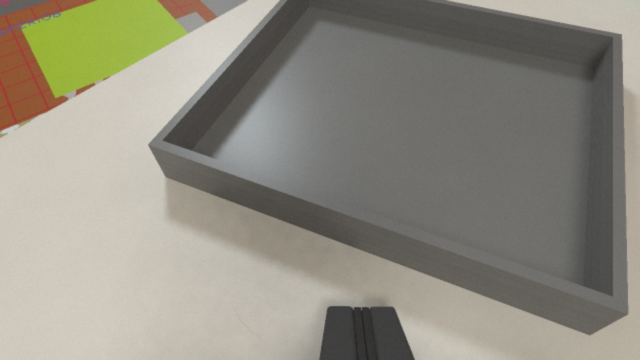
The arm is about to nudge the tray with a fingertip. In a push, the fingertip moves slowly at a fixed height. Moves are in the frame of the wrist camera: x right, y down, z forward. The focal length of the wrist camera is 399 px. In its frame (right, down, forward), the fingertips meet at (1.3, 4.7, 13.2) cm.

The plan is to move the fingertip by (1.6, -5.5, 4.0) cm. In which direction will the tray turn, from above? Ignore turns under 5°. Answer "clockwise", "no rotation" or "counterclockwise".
no rotation

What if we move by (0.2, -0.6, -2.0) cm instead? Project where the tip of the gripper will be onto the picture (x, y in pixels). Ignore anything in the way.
(374, 324)

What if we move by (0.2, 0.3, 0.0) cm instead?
(365, 331)
